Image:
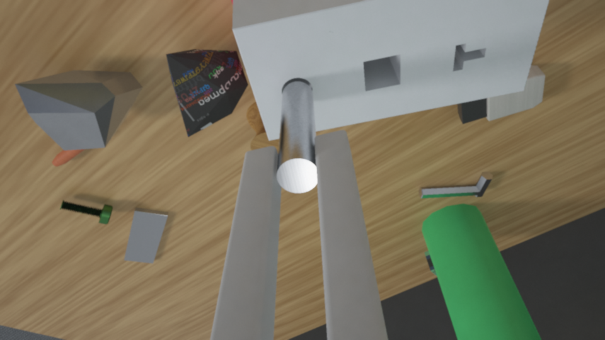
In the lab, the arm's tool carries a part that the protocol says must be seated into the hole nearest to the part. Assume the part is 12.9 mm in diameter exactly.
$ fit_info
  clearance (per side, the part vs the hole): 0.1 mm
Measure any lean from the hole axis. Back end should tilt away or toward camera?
away
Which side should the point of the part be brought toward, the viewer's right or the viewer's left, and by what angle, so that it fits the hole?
The viewer's left, 3°
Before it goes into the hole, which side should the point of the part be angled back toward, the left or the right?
It should be angled back toward the left.
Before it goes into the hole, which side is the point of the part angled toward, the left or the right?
It's angled toward the right.
